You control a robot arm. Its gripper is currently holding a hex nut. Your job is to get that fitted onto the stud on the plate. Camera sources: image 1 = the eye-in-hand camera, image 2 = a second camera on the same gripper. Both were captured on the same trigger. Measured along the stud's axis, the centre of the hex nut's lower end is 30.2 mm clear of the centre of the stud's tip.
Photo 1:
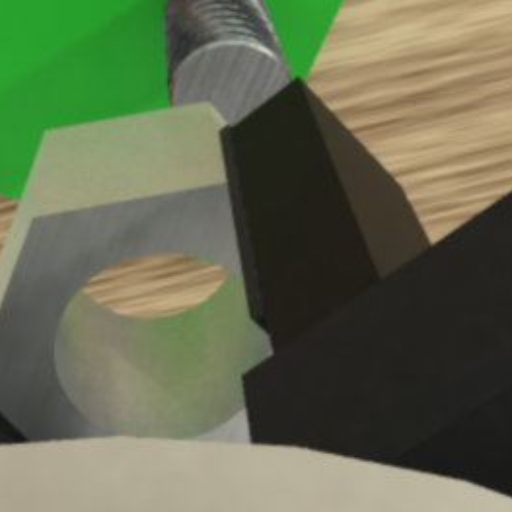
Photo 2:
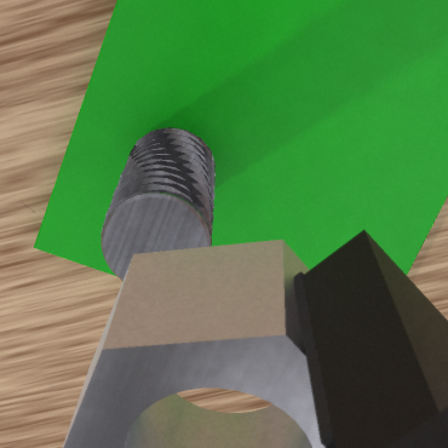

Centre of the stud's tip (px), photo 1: [231, 98]
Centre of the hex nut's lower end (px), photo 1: [151, 240]
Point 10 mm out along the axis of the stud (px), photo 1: [239, 134]
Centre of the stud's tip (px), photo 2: [155, 245]
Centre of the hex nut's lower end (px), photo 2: [228, 351]
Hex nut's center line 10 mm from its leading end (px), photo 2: [223, 412]
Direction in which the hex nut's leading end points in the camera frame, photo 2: [0.09, -0.34, 0.94]
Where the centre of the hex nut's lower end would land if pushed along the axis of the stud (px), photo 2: [227, 237]
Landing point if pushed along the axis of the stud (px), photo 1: [150, 107]

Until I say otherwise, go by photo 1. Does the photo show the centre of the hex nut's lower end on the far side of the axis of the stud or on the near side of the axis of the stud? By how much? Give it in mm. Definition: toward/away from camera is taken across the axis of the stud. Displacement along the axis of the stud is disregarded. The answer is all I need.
0 mm

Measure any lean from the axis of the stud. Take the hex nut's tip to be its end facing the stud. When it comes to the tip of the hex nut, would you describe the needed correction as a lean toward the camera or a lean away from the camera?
Toward

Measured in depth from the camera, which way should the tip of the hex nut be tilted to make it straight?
Toward the camera

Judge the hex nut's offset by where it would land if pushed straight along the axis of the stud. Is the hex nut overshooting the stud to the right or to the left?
left

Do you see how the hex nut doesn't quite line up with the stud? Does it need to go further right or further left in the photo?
It needs to go further right.

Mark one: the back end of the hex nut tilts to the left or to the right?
right

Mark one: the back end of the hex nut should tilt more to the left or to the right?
left

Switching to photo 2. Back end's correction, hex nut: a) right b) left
a
